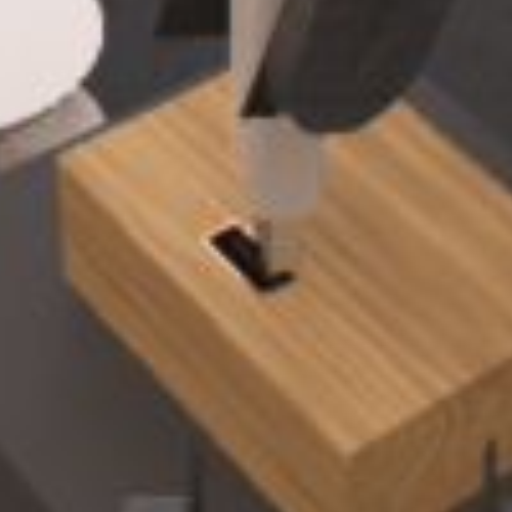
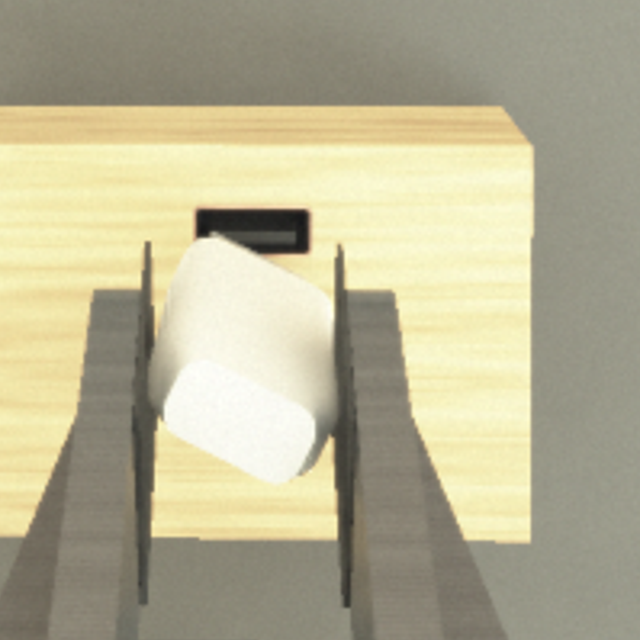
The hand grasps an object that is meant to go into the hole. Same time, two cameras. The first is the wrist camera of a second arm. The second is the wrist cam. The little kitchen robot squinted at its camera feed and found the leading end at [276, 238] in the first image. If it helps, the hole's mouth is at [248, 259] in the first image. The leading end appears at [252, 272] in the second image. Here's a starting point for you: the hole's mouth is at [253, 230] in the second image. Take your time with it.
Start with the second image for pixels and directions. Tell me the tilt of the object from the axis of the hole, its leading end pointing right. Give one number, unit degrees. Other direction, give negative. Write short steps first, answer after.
Leading end at [252, 272]
30 mm back along its center line: [245, 353]
If it were straight, that would be at [254, 361]
The difference has a component of 8.8 px left
At about 10.68 px/mm, that's 8.8 / 10.68 = 0.8 mm
Its tail end leans asin(0.8 / 30) = 2° that way, so its leading end points right
=> 2
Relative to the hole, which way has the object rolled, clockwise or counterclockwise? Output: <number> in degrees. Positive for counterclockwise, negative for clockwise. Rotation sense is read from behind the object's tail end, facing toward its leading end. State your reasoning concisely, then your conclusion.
Across its leading end, its midline runs from [203, 248] to [301, 297]
Matched to the hole, that would run from [197, 271] to [306, 273]
So it's rolled about 26° clockwise
=> -26
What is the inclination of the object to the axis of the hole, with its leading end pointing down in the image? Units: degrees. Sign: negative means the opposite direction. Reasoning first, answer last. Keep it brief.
Leading end at [252, 272]
30 mm back along its center line: [245, 353]
If it were straight, that would be at [254, 361]
The difference has a component of 7.4 px up in the image
At about 10.51 px/mm, that's 7.4 / 10.51 = 0.7 mm
Its tail end leans asin(0.7 / 30) = 1° that way, so its leading end points down in the image
=> 1
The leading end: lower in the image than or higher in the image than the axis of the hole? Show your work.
Leading end at [252, 272], hole at [253, 230]
Gap along the axis ≈ 1.3 mm
Pushed straight in, it lands at [252, 269]
Its miss has a component of 38.5 px down in the image
Scale that way ≈ 8.91 px/mm
Offset = 38.5 / 8.91 = 4.3 mm
=> lower
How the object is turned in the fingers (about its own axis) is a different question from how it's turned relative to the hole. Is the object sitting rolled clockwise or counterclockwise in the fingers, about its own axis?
clockwise
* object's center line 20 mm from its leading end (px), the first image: [276, 128]
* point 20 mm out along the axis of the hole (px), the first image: [248, 145]
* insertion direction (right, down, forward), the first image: [0.00, 0.78, 0.63]
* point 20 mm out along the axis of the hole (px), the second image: [254, 281]
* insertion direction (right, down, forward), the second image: [0.04, -0.05, 1.00]
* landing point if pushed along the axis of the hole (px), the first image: [276, 245]
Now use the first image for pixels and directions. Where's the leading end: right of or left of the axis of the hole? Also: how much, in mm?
3.5 mm right
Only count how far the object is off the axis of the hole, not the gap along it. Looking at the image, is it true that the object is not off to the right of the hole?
No
